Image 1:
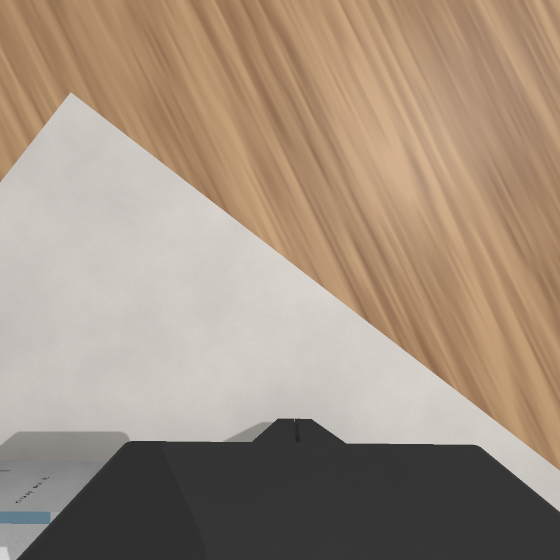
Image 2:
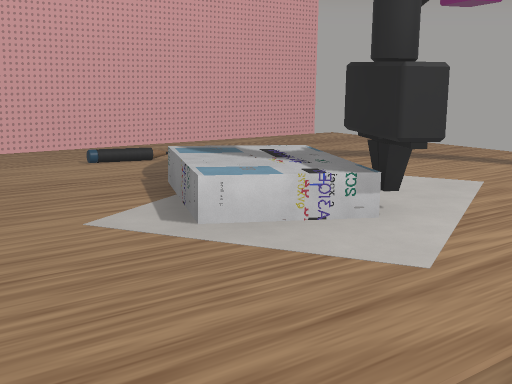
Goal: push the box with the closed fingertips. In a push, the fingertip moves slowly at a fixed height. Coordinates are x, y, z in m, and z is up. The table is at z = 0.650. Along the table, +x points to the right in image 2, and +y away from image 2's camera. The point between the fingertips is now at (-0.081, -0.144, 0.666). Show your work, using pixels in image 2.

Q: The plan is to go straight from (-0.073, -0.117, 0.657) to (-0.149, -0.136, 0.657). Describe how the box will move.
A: Center of mass: (260, 177)
Path: (389, 195) to (309, 197)
Looking along the push, its line passes 0.040 m left of the center of mass.
Pushing on the left turns it clockwise.
Answer: It slides, and turns clockwise by about 10° (seen from above).
